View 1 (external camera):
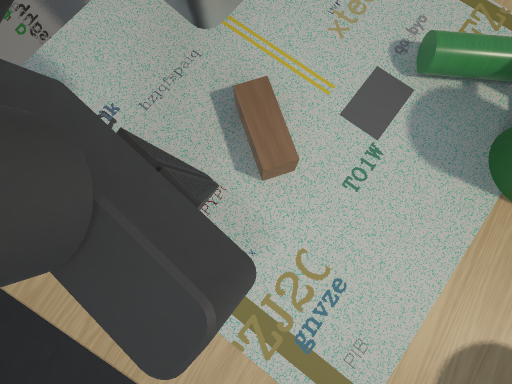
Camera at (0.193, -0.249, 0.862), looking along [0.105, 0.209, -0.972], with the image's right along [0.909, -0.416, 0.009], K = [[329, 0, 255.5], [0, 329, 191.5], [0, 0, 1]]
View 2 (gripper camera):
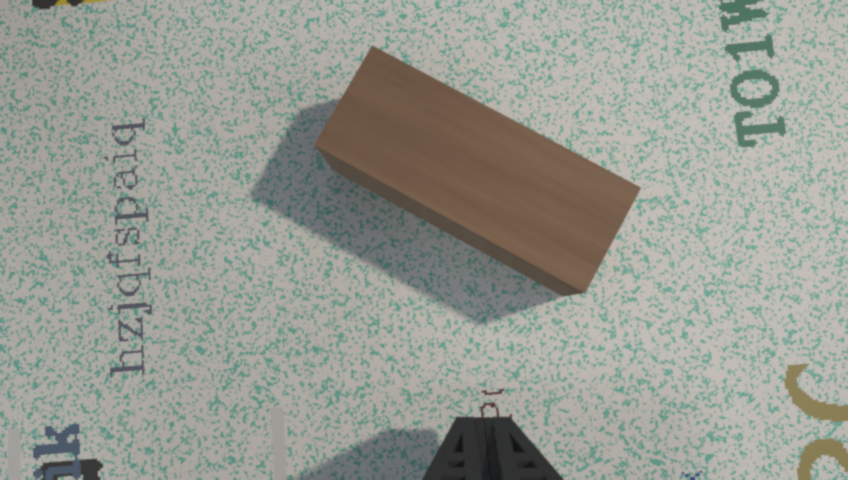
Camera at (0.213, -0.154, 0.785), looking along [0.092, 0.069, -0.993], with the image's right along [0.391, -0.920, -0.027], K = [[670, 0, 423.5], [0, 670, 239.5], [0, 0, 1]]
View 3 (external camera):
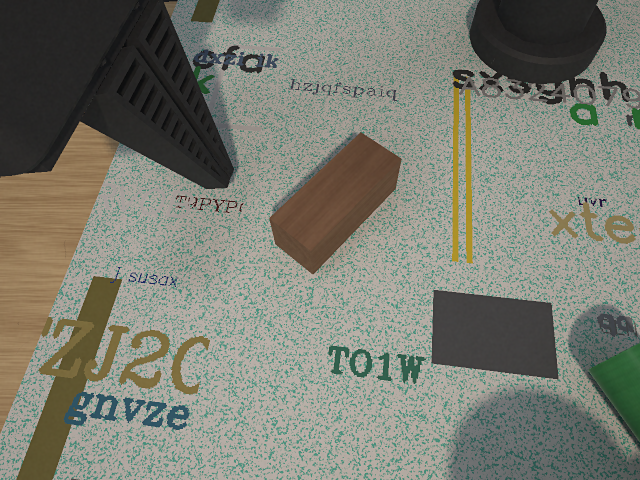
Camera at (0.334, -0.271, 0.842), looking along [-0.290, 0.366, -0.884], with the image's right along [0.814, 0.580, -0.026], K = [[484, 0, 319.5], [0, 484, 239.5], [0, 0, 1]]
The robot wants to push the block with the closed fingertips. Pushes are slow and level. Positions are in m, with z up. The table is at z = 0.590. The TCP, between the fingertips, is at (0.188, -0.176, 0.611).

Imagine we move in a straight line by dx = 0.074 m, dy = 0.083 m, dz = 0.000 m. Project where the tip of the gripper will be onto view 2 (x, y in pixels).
(304, 61)

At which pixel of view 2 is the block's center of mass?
(473, 178)

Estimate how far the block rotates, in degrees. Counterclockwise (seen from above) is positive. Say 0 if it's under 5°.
-21

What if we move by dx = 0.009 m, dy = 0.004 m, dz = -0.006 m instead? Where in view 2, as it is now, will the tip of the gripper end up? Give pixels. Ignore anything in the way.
(481, 400)

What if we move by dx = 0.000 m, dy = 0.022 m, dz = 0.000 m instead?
(402, 407)

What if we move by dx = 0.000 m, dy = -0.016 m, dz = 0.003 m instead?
(544, 472)
